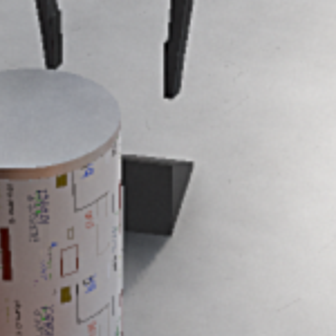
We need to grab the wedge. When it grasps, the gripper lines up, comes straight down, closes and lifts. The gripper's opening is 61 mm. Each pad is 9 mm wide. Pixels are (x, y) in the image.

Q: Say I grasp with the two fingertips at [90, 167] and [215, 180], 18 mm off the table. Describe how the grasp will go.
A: It's held firmly, and lifts cleanly.
